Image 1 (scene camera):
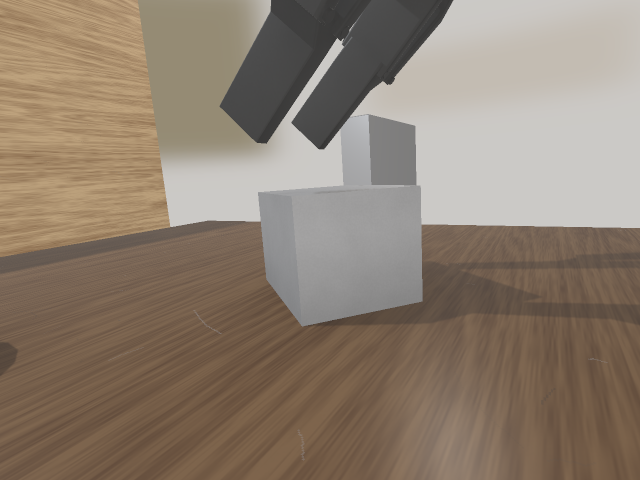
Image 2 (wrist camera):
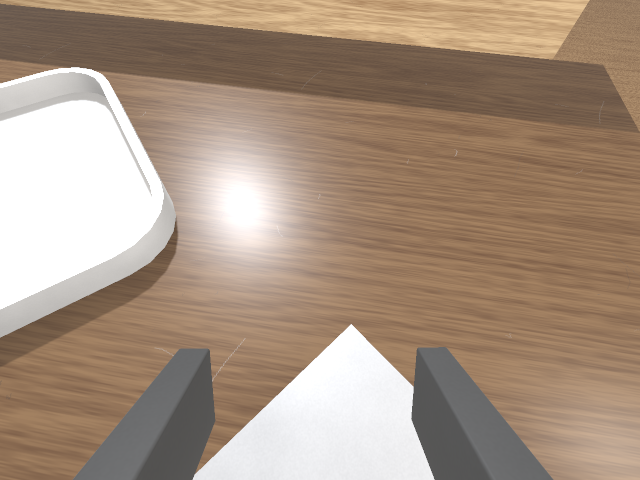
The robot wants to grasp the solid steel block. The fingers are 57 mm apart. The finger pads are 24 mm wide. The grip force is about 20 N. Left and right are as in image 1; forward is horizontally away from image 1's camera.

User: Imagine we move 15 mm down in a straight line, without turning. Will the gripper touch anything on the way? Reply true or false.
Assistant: false
